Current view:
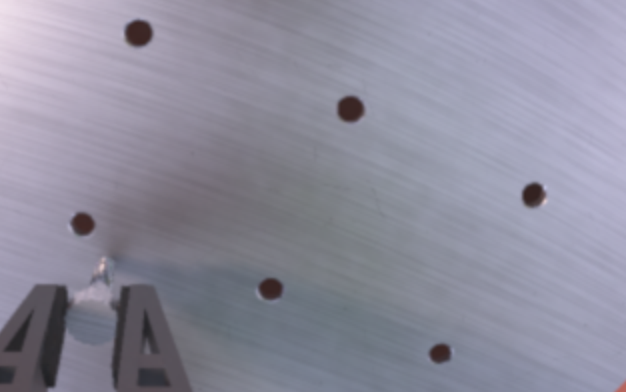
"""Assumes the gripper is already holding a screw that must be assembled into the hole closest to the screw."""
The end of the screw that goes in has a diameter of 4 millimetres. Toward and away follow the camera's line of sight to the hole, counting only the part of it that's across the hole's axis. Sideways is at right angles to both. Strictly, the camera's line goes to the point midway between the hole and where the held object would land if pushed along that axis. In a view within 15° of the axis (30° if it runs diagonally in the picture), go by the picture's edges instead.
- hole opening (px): (82, 225)
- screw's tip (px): (105, 265)
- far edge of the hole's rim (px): (76, 235)
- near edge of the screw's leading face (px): (110, 257)
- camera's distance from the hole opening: 13.1 cm
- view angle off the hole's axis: 27.4°
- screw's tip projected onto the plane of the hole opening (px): (107, 261)
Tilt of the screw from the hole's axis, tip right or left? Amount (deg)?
6.4° left
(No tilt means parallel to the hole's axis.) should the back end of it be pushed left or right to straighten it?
left
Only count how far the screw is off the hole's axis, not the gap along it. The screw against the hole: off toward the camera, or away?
away
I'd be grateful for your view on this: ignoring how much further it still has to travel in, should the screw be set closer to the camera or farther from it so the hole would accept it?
closer
